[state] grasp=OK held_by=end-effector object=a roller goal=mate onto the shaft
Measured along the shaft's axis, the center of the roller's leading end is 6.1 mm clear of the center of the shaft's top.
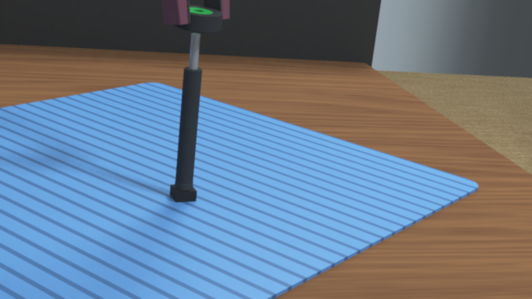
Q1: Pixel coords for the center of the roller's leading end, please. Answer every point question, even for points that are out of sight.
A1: [196, 26]

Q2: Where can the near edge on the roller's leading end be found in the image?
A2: [196, 32]

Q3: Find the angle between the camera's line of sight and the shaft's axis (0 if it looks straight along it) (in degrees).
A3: 79

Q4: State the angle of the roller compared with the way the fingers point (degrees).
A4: 13

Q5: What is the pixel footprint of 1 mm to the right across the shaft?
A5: 1.3

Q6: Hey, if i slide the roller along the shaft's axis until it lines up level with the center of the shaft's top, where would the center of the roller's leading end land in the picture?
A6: [195, 34]

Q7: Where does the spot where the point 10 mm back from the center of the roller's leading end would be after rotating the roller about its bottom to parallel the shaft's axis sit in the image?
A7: [197, 14]

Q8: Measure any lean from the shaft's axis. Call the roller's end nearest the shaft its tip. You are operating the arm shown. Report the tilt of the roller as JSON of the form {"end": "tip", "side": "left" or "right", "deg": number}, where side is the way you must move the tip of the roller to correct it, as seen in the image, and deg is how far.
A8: {"end": "tip", "side": "right", "deg": 2}

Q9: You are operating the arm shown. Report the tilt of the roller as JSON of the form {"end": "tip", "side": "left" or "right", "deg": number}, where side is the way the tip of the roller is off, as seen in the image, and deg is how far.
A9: {"end": "tip", "side": "left", "deg": 2}

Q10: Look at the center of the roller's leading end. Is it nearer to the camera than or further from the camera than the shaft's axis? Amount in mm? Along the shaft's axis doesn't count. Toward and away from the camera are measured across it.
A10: Can't tell exactly from this view: probably between 11.0 mm nearer and 7.0 mm further. I'd look again from closer, or from another side.

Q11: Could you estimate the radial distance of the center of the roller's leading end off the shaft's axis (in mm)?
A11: 2.8

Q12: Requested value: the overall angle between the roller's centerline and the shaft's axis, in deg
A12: 3
